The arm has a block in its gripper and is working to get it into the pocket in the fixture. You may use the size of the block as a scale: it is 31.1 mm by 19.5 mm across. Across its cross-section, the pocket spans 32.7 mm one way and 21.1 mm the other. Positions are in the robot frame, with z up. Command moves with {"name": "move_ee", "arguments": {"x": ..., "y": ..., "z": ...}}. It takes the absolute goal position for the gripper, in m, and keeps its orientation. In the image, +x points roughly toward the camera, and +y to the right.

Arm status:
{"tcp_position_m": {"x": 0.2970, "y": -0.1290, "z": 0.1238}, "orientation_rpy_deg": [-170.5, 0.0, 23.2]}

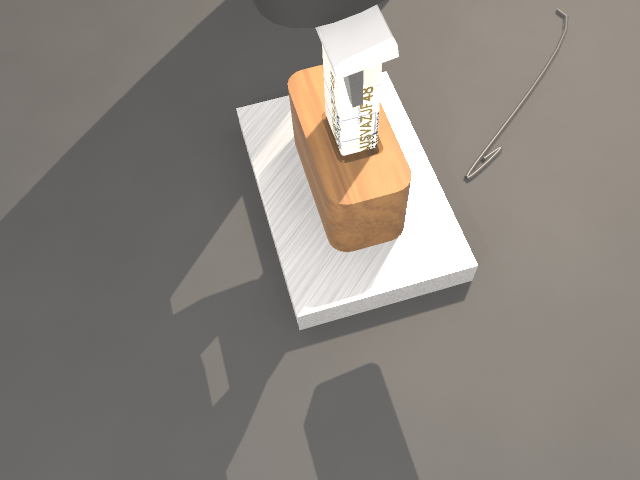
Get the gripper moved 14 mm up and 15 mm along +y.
{"name": "move_ee", "arguments": {"x": 0.2970, "y": -0.1140, "z": 0.1378}}
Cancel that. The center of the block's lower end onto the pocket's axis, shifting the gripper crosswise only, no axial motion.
{"name": "move_ee", "arguments": {"x": 0.2974, "y": -0.1285, "z": 0.1238}}
